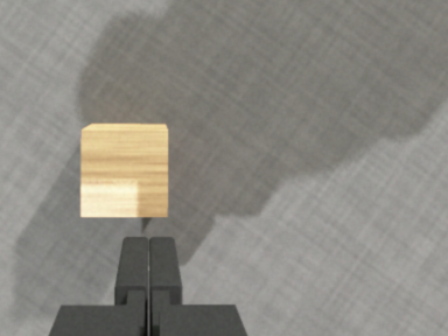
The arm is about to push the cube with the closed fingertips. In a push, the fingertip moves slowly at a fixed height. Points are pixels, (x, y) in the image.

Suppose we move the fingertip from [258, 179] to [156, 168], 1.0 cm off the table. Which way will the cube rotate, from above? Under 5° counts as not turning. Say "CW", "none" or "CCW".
none

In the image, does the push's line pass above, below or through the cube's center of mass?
Through it

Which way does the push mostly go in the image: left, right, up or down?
left
